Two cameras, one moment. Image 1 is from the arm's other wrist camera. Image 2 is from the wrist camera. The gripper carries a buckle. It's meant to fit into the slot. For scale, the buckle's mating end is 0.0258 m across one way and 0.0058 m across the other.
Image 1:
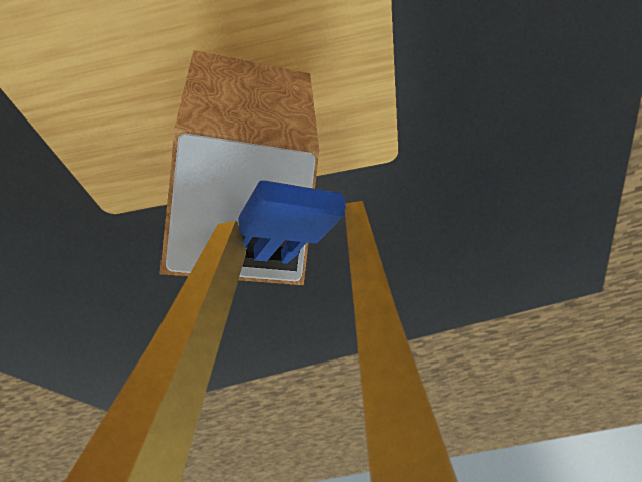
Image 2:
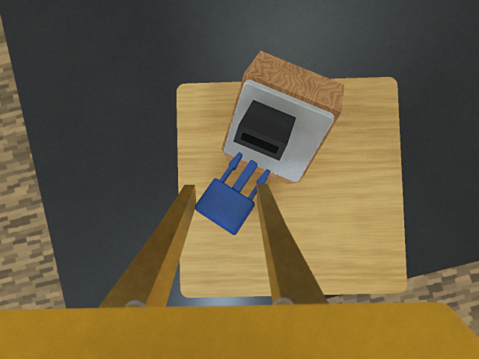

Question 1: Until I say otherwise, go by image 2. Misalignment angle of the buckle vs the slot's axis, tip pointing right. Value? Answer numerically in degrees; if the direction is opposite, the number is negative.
10
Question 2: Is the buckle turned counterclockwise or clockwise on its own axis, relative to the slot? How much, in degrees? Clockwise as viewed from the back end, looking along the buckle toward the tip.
Counterclockwise, 2°
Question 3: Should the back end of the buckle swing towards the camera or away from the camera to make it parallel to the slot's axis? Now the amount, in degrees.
Towards, 32°
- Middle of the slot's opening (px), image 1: x=260, y=251
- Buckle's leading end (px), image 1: x=259, y=254
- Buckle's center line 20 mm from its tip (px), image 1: x=277, y=232
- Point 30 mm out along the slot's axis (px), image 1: x=267, y=260
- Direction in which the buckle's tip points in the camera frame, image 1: [-0.43, 0.42, 0.80]
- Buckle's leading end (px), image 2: x=254, y=162
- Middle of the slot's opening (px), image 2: x=259, y=143
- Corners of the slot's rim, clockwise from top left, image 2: x=242, y=131, x=279, y=147, x=275, y=154, x=240, y=139
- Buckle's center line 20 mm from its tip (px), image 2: x=237, y=188
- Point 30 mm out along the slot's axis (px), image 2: x=247, y=169
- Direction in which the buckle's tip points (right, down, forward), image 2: [0.55, -0.80, 0.25]
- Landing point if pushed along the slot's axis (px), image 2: x=261, y=145
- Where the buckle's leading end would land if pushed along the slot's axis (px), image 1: x=255, y=249
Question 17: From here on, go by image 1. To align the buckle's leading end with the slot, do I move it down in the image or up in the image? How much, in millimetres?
Down, 1.1 mm
